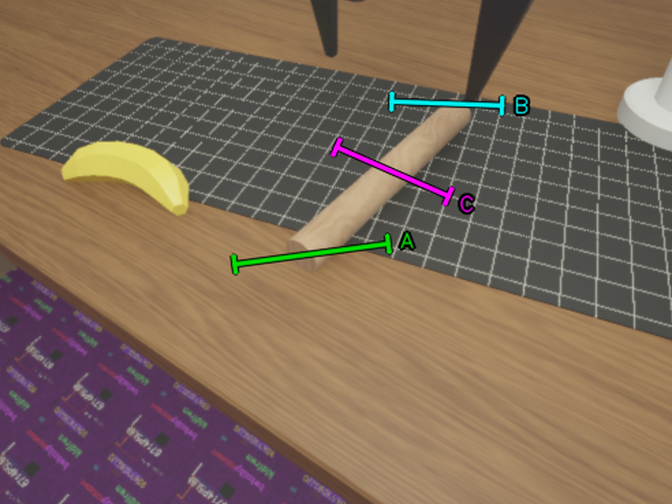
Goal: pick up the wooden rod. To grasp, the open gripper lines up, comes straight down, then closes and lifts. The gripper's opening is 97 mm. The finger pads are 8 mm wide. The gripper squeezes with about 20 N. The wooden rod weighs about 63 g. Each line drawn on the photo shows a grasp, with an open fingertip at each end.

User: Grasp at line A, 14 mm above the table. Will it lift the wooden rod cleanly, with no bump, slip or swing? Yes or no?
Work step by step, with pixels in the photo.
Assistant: Open fingertips: [234, 264] and [388, 243]
Way in: clear.
The fingers overlap it by 12 mm from their tips.
They meet a corner or a slope.
That's too steep for friction to hold.
Answer: No
